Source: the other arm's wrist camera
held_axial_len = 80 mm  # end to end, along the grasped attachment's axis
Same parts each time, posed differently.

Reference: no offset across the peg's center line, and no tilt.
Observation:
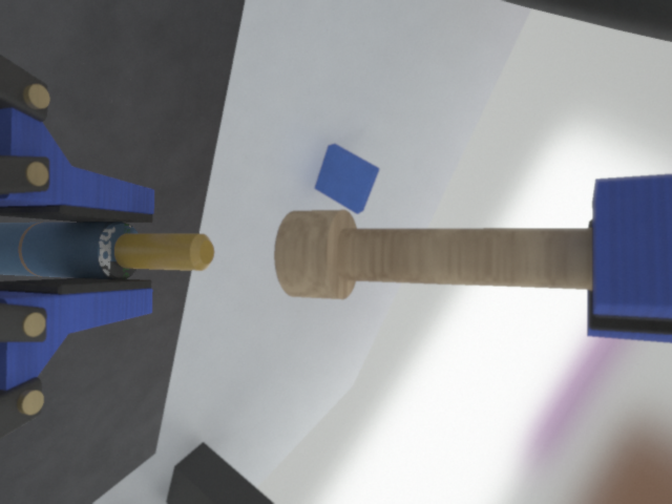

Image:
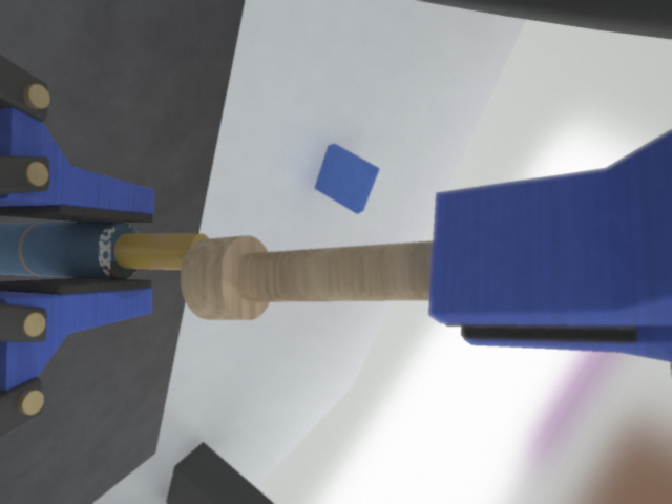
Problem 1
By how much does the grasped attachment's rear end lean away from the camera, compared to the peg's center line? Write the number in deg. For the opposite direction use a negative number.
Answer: -6.4
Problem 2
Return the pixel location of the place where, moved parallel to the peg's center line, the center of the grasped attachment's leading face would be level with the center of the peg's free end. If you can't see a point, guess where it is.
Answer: x=204, y=279
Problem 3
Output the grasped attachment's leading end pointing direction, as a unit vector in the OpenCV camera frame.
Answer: [-0.87, 0.05, 0.48]

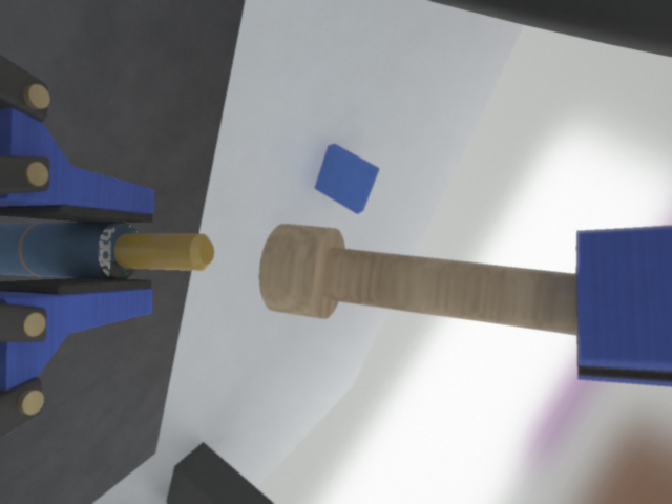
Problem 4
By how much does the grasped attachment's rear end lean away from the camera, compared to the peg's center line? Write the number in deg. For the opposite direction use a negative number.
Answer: +2.8
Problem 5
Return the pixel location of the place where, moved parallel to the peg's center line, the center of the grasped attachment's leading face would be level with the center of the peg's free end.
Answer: x=197, y=264
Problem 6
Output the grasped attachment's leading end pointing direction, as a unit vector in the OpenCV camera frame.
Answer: [-0.93, -0.10, 0.34]

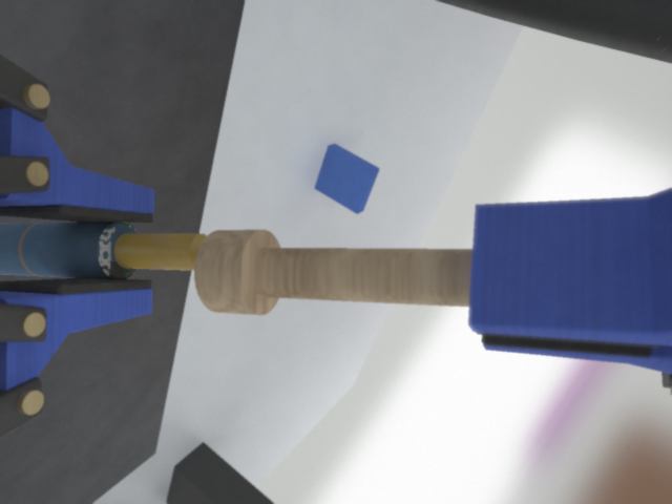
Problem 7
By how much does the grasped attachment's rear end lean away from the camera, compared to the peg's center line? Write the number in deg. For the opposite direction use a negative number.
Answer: -0.2
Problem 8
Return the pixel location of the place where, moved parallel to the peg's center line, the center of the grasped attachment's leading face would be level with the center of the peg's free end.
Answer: x=202, y=270
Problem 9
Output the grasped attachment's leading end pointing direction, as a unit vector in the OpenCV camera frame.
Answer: [-0.92, -0.01, 0.39]
